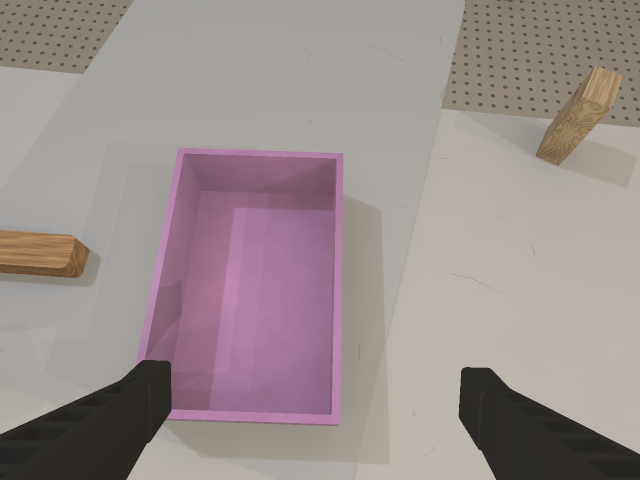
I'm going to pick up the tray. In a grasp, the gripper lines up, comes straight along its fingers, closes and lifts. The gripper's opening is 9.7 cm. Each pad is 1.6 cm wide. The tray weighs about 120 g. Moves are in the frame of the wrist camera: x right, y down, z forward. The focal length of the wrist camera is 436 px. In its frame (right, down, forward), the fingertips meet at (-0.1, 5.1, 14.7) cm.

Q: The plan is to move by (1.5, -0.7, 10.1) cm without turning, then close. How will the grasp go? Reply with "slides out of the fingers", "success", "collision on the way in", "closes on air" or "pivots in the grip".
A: success

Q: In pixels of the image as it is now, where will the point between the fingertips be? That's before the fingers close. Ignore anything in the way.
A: (342, 317)

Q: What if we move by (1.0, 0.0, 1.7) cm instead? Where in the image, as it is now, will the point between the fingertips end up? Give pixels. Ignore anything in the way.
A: (343, 374)

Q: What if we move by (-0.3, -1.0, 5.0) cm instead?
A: (310, 330)

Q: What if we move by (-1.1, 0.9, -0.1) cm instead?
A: (281, 419)
